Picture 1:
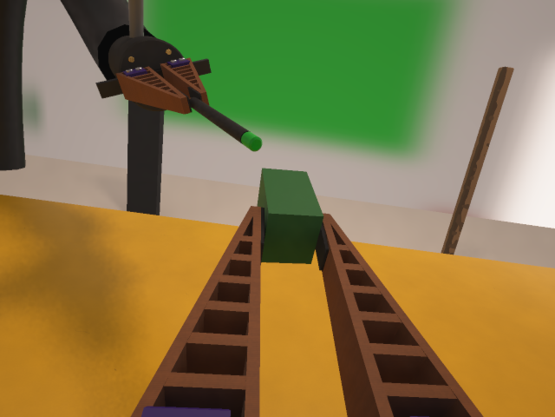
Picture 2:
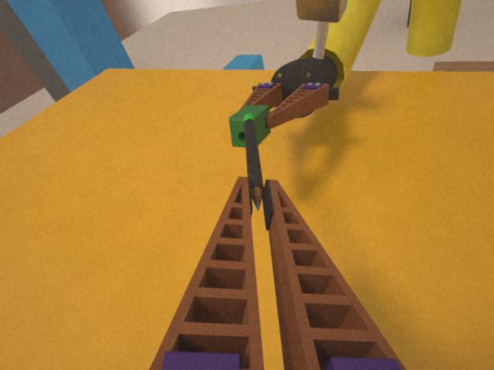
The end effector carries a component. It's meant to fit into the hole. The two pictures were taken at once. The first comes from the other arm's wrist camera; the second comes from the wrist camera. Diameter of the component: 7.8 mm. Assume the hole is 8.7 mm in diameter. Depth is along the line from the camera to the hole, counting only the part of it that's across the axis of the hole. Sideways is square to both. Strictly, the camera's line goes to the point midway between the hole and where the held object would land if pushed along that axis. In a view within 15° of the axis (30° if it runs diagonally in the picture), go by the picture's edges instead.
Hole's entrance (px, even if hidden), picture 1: x=277, y=194
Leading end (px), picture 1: x=256, y=144
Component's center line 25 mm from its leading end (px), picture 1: x=235, y=130
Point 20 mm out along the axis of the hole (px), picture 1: x=273, y=176
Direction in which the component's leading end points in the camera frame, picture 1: [0.52, 0.46, -0.72]
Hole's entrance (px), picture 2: x=242, y=136
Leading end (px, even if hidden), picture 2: x=248, y=117
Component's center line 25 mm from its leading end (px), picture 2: x=250, y=132
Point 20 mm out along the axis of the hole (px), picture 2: x=232, y=146
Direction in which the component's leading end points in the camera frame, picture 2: [-0.03, -0.57, 0.82]
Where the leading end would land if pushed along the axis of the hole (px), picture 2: x=254, y=112
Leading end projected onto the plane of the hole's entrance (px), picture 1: x=257, y=155
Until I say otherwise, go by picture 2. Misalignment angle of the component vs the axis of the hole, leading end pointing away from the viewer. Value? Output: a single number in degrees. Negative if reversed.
17
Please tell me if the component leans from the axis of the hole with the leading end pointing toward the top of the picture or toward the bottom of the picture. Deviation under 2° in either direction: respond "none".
Up
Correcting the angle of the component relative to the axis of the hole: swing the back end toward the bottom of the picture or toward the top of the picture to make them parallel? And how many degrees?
19° up
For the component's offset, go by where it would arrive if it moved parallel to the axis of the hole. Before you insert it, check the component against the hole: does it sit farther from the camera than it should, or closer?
Closer
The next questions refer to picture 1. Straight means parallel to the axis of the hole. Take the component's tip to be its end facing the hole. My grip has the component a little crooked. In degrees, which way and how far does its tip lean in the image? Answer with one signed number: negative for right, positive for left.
-25°
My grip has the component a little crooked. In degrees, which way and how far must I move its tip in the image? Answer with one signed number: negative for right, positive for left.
25°
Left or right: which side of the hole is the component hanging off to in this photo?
left
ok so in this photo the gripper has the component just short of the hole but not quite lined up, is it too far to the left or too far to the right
too far to the left
